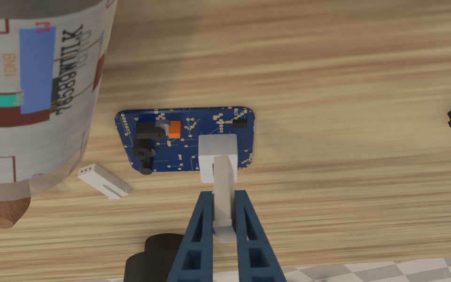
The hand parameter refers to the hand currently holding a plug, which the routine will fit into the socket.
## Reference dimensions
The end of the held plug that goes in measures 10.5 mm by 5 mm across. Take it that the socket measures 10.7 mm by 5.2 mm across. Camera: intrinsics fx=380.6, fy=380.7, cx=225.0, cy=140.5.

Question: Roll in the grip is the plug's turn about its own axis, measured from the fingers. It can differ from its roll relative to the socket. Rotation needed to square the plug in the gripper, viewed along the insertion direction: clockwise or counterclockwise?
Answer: Clockwise
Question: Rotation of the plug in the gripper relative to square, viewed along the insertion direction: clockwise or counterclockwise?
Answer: Counterclockwise
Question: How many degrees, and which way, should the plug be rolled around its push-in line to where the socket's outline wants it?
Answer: 10.5° clockwise.
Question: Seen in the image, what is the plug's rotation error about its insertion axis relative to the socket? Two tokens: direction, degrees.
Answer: anticlockwise 10.5
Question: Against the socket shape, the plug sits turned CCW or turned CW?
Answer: CCW
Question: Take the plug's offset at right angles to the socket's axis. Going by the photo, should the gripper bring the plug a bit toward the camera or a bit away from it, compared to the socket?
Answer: A bit away from the camera, 31.9 mm.
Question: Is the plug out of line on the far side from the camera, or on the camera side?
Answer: On the camera side, 31.9 mm.
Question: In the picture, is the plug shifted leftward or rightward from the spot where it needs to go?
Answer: It's shifted rightward.
